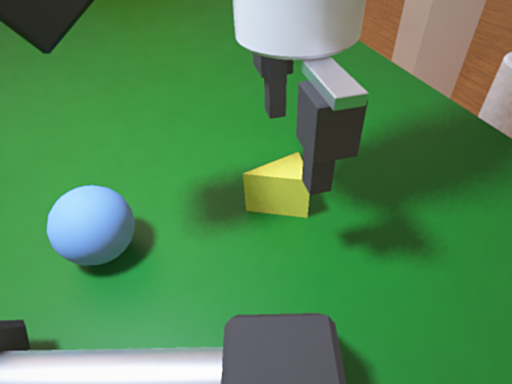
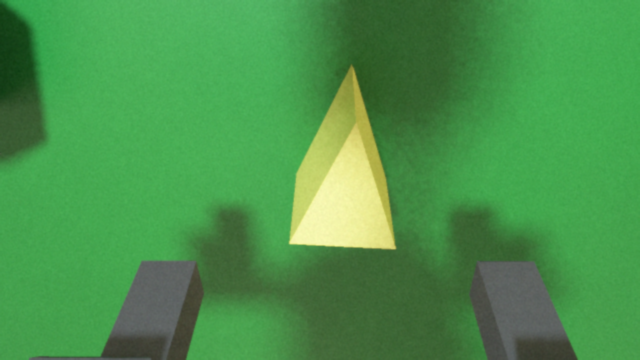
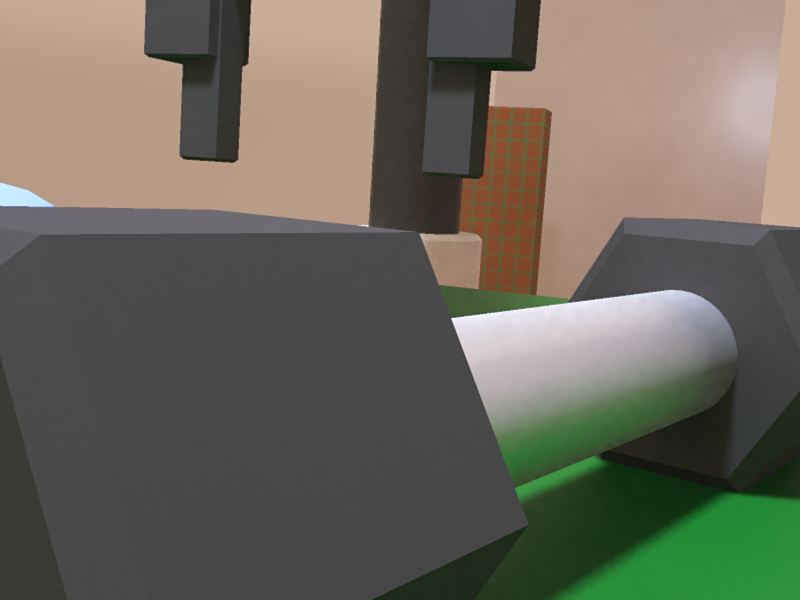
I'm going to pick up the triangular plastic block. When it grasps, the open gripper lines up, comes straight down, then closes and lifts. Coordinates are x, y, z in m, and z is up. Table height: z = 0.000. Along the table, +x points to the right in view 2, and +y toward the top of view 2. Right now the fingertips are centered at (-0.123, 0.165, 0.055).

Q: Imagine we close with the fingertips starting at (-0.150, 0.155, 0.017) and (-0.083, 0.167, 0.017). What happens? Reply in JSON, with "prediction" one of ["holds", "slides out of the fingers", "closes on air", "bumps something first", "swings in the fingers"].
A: {"prediction": "holds"}
